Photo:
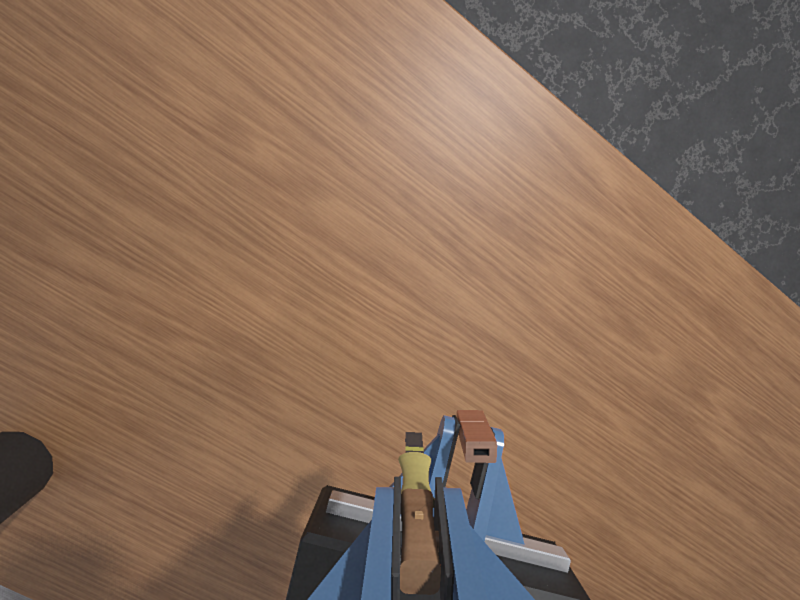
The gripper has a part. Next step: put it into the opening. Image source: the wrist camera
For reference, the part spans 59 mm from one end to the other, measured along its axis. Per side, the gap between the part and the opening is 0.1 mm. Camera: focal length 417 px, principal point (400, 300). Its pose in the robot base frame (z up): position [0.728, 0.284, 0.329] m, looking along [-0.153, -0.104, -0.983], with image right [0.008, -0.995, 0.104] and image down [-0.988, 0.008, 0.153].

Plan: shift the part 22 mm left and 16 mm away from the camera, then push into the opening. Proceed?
No. That move goes the wrong way. Twist the part 2° counterclockwise, as seen from its rear end. Shift the part 22 mm right and 16 mm away from the camera. Then slide it straight in.
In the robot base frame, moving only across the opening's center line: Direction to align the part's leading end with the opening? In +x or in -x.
-x
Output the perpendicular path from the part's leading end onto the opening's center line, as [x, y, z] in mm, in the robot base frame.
[-11.0, -25.2, 2.8]
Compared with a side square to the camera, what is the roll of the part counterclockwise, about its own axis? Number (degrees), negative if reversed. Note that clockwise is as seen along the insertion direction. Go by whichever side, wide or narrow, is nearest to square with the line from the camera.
-5
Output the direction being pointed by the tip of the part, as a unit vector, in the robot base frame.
[0.01, -0.11, -0.99]
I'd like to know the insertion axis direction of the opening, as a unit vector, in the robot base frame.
[0.01, -0.11, -0.99]
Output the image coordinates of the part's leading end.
(413, 435)
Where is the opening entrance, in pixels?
(481, 452)
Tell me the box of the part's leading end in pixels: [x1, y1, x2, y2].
[405, 431, 422, 439]
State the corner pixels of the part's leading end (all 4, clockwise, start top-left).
(405, 431), (422, 432), (421, 439), (405, 438)
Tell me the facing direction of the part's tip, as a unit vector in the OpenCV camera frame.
[0.01, -0.17, 0.99]
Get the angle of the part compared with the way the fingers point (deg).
7
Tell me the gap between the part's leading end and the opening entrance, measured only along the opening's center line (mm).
9
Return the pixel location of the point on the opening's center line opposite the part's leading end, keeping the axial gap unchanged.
(486, 465)
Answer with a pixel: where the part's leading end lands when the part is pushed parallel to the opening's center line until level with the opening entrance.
(413, 423)
